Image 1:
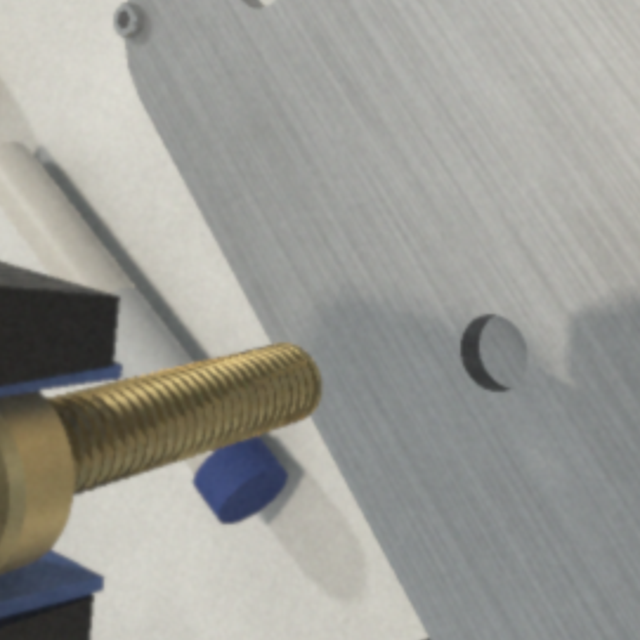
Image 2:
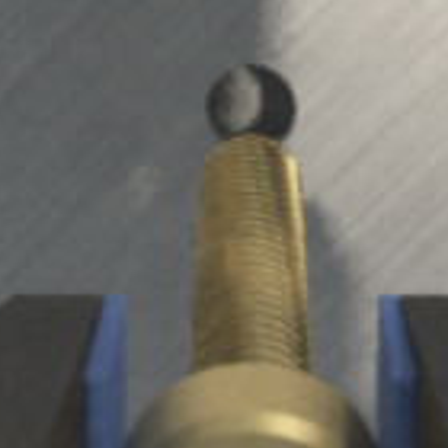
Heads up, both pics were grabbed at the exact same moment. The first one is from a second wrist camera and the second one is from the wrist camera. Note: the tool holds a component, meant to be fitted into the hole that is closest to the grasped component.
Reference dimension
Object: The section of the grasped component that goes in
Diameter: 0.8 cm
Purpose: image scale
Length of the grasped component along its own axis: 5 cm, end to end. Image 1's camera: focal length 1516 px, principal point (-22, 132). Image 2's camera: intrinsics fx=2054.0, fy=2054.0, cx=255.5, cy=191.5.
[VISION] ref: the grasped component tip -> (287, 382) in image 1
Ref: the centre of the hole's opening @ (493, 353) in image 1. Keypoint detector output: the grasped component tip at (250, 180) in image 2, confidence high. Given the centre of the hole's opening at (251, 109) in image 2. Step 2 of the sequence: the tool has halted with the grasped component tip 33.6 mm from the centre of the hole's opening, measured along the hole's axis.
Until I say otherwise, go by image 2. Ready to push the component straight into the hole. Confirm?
No. Tilt the component's back end 12 degrees up in the image, pivoting on its tip. Then push it straight in.
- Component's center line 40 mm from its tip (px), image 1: (25, 456)
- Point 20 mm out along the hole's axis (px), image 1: (377, 369)
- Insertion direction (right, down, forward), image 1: [0.80, 0.00, 0.60]
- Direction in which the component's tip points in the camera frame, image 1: [0.66, -0.02, 0.75]
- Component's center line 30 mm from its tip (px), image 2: (250, 366)
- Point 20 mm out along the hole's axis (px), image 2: (250, 149)
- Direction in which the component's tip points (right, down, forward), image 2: [0.00, -0.40, 0.92]
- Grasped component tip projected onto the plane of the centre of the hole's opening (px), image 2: (251, 109)
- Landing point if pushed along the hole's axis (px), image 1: (493, 352)
